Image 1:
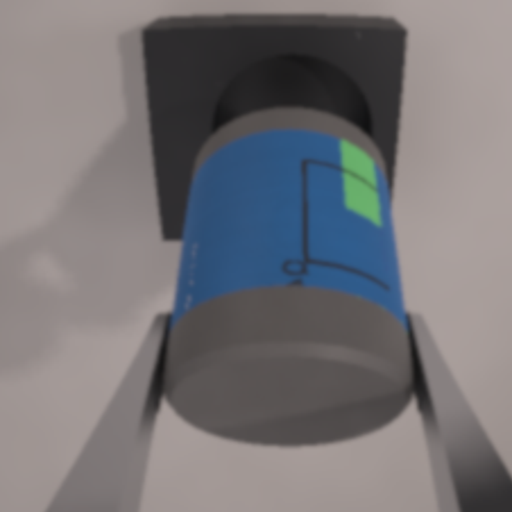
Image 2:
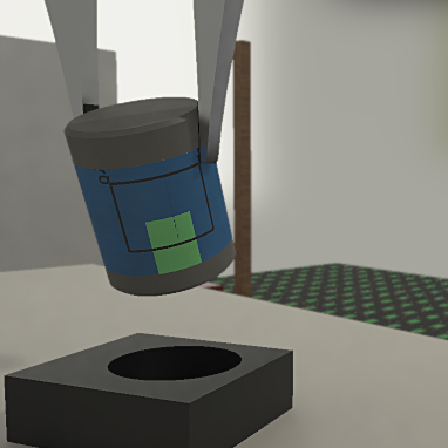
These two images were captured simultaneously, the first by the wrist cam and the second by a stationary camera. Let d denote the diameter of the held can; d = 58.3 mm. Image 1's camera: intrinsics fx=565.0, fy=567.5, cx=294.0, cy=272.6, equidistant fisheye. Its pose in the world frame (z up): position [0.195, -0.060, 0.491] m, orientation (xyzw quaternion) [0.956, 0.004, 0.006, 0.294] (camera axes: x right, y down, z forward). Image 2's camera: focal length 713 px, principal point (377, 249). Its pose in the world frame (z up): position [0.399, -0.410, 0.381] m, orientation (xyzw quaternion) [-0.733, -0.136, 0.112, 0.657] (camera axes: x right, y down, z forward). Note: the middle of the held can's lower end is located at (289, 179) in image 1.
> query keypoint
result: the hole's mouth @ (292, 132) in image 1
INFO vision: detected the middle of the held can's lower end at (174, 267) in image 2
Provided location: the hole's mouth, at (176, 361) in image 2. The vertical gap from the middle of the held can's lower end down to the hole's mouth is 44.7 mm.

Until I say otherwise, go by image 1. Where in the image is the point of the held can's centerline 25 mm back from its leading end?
(289, 243)
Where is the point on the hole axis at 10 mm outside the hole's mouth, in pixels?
(292, 142)
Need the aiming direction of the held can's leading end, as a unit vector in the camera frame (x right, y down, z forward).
[0.00, -0.81, 0.58]
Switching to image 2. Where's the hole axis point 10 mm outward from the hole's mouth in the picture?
(175, 341)
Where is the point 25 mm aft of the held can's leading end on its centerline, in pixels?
(161, 218)
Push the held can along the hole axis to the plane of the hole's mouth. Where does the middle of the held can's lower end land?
(175, 360)
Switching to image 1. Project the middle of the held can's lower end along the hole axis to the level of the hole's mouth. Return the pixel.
(289, 130)
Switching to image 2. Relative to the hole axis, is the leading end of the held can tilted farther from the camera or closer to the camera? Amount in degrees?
16° farther
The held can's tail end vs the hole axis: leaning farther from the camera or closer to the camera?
closer
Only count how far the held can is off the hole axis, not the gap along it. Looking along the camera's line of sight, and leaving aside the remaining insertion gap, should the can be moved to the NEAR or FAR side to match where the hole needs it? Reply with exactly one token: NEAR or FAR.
NEAR
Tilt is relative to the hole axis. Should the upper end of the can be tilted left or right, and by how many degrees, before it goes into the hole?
Right, 12 degrees
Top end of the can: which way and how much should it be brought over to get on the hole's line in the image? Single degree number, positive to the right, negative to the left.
12°
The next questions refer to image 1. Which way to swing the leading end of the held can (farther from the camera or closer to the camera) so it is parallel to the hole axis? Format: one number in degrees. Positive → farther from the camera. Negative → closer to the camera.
20
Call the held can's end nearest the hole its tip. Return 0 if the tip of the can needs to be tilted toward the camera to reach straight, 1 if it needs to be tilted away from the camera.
1
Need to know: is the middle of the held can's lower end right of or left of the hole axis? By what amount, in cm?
0.11 cm left
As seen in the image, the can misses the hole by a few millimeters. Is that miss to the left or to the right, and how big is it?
To the left, 1.1 mm
